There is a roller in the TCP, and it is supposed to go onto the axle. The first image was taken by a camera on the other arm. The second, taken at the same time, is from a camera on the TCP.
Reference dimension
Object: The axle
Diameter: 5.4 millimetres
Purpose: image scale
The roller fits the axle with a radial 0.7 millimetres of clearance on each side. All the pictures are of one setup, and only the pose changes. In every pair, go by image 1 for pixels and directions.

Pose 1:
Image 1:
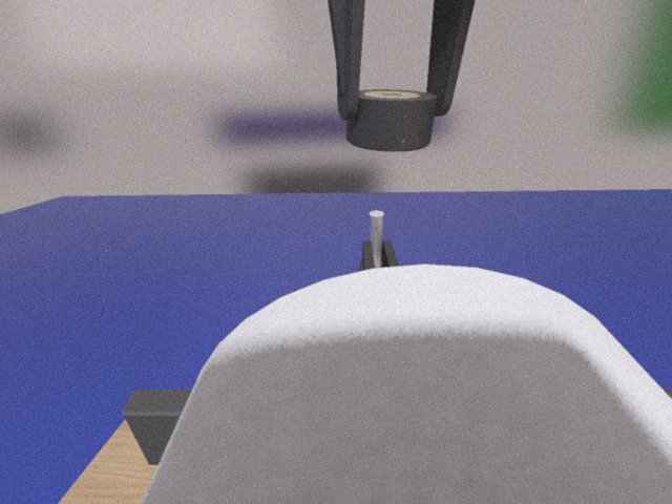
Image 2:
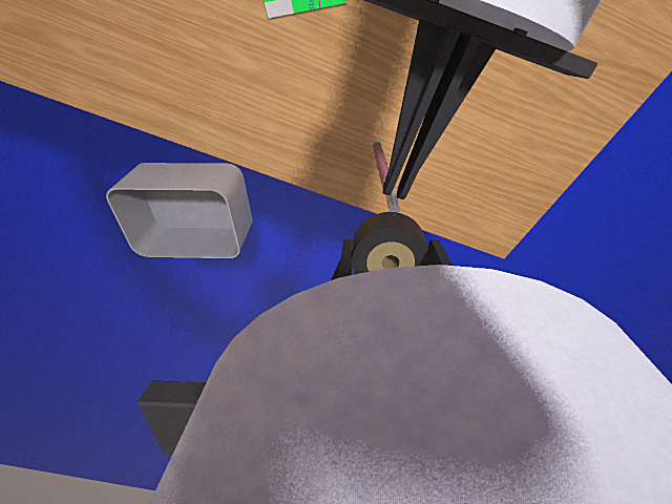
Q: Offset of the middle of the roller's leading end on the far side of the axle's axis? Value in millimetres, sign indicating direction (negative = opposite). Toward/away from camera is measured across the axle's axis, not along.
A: +6.3
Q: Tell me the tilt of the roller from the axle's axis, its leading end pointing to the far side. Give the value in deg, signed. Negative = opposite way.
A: -1
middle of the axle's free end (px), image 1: (376, 213)
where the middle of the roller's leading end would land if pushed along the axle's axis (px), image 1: (384, 207)
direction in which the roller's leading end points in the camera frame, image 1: [-0.02, 0.86, 0.51]

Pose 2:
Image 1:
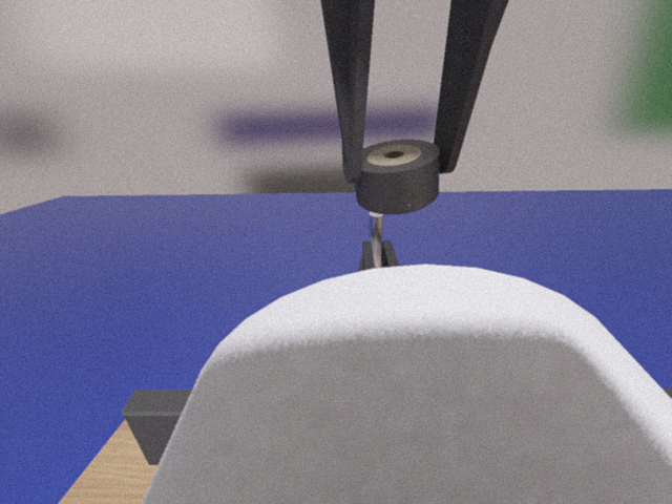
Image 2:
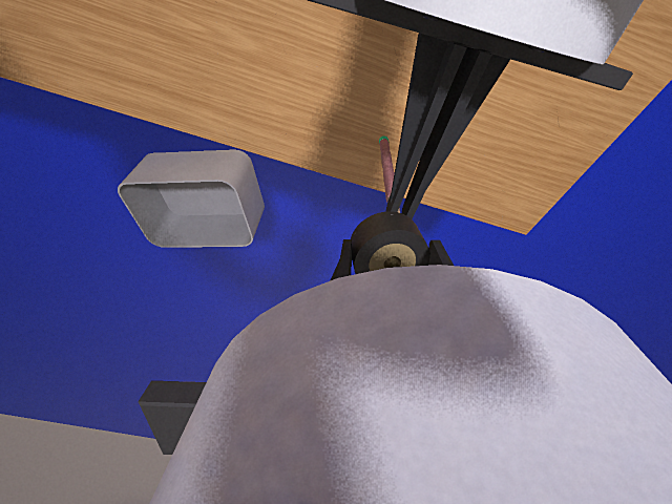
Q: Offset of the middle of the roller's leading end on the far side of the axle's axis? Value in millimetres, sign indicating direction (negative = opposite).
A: -0.2
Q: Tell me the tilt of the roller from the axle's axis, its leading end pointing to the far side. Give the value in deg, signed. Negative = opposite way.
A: +5
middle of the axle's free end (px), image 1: (376, 213)
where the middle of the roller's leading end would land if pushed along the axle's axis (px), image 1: (395, 214)
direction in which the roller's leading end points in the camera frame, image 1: [0.16, 0.81, 0.57]

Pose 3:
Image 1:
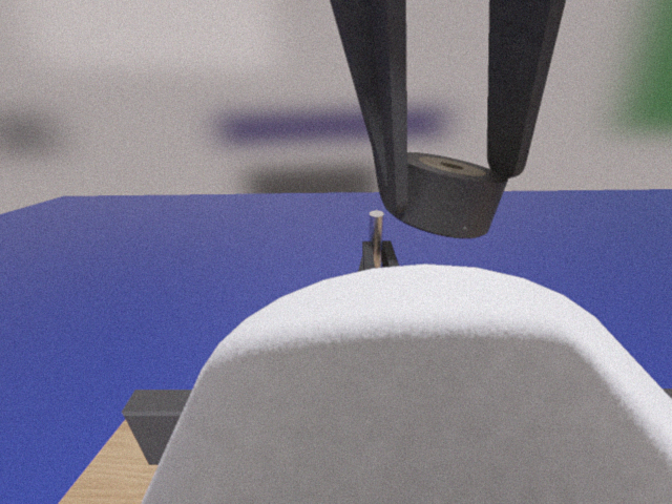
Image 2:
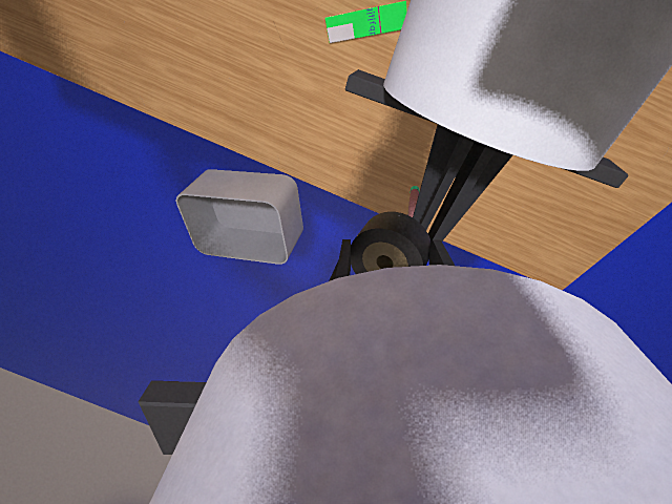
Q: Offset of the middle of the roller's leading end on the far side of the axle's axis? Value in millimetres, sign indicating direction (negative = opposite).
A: -25.2
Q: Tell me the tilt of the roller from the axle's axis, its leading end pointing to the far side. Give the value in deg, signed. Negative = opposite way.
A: -7
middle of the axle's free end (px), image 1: (376, 213)
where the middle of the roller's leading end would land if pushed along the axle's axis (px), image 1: (431, 252)
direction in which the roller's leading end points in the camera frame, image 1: [-0.17, 0.88, 0.44]

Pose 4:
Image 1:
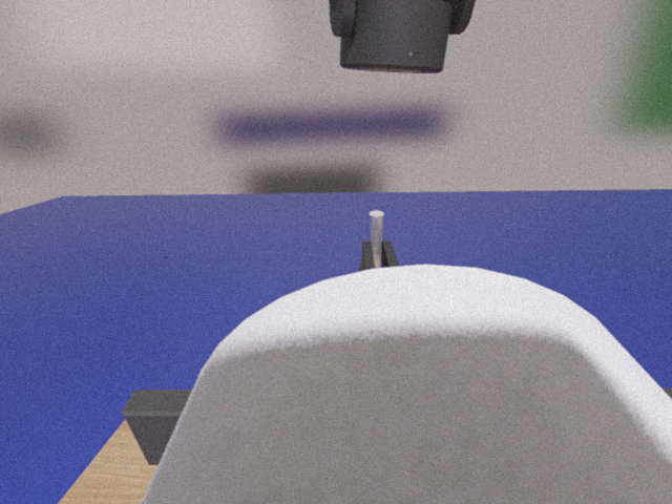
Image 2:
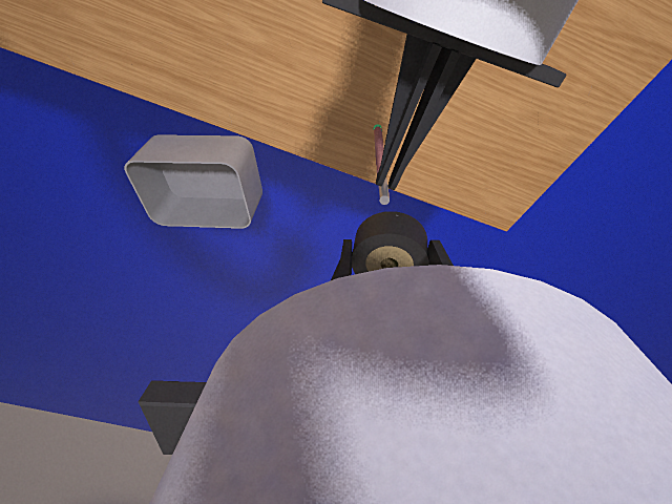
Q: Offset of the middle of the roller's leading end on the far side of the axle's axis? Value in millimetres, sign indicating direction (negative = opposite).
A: -5.9
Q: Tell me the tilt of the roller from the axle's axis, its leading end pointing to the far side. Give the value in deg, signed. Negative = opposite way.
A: -6
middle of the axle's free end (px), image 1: (376, 213)
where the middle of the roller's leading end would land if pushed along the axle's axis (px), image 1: (383, 220)
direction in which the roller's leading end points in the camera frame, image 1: [-0.05, 0.90, 0.43]
